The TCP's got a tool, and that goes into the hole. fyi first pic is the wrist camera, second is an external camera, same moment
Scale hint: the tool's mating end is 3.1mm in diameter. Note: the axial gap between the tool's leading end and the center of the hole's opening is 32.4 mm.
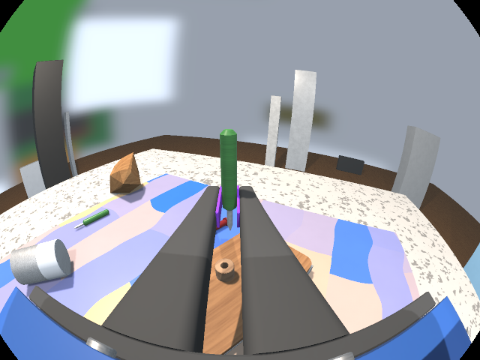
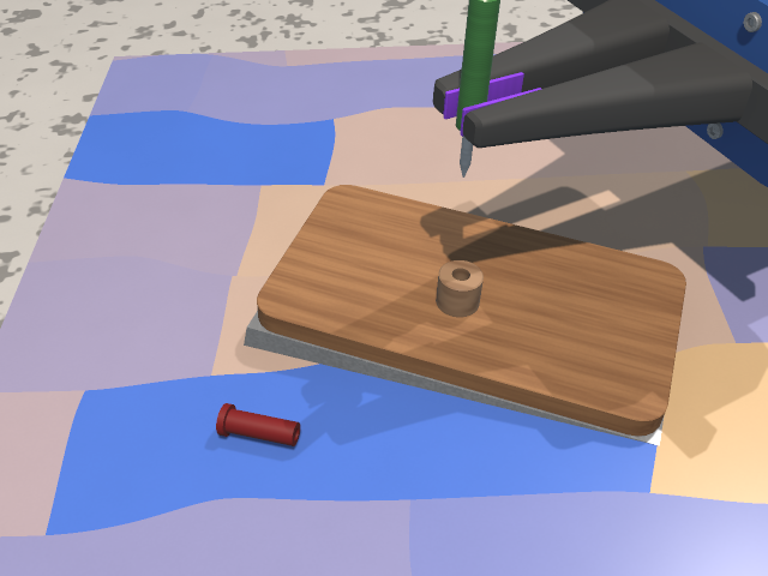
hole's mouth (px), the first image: (224, 265)
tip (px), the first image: (230, 230)
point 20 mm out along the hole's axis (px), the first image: (222, 245)
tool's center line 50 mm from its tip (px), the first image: (228, 140)
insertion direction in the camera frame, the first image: [-0.01, 0.90, 0.44]
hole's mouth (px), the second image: (461, 274)
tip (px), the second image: (463, 177)
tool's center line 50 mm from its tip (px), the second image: (484, 5)
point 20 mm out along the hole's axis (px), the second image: (467, 222)
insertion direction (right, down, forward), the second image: [-0.04, 0.72, 0.69]
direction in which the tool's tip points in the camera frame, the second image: [-0.04, 0.72, 0.69]
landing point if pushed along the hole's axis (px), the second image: (453, 264)
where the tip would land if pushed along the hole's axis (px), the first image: (231, 265)

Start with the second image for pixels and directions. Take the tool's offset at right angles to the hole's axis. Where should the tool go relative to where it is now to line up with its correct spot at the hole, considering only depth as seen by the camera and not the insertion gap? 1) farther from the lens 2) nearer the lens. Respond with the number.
2

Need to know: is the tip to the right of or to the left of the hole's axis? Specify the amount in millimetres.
left, 2.7 mm

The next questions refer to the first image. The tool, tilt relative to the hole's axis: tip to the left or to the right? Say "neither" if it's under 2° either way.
neither
